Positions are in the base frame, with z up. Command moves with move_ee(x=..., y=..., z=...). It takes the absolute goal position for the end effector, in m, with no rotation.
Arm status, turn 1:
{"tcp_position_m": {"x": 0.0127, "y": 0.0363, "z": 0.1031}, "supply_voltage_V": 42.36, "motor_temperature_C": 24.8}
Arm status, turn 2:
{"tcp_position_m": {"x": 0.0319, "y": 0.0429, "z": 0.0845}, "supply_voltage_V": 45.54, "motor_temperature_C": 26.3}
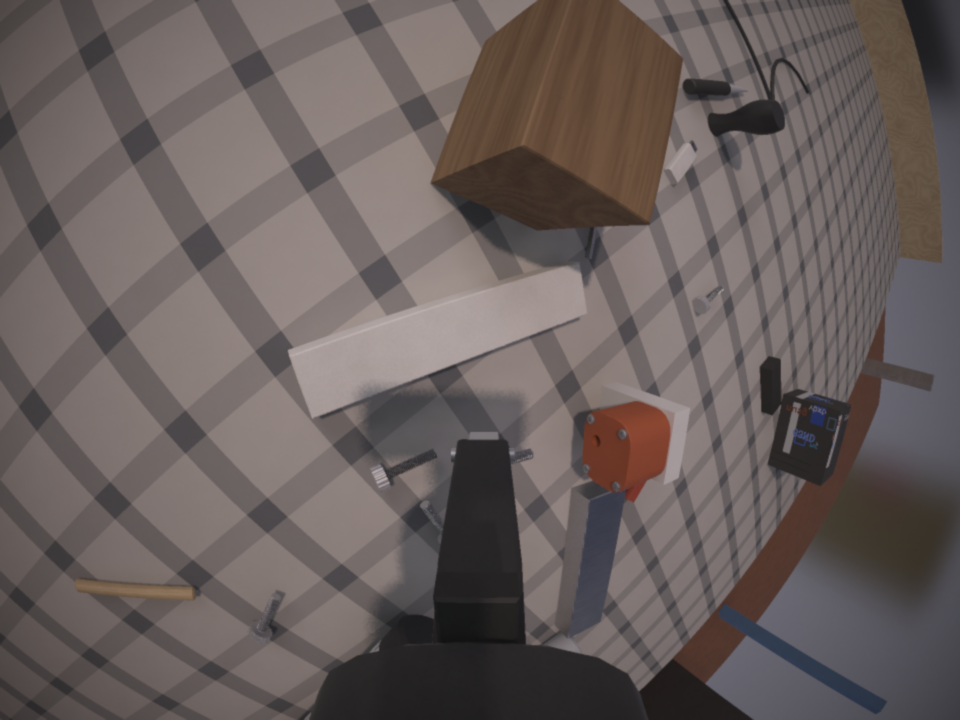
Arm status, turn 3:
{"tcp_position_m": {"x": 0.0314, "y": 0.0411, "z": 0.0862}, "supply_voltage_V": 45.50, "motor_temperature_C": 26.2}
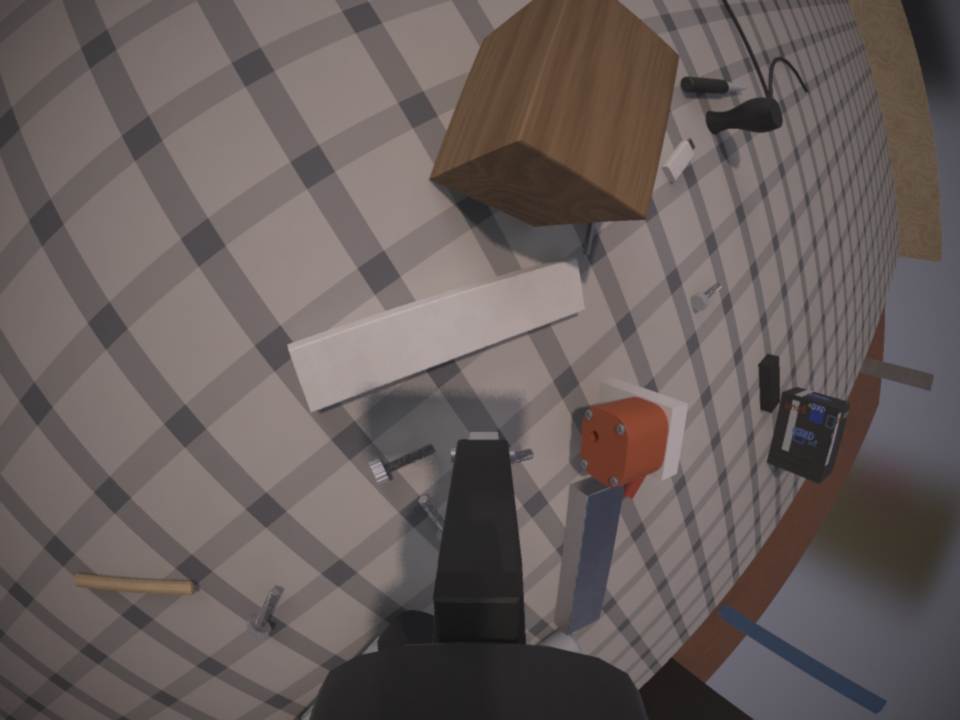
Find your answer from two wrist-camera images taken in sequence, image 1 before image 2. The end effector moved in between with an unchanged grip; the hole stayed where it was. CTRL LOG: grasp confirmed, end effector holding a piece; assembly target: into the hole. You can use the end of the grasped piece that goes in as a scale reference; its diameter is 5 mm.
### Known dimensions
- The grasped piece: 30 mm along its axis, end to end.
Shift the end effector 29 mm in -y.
move_ee(x=0.0314, y=0.0121, z=0.0862)
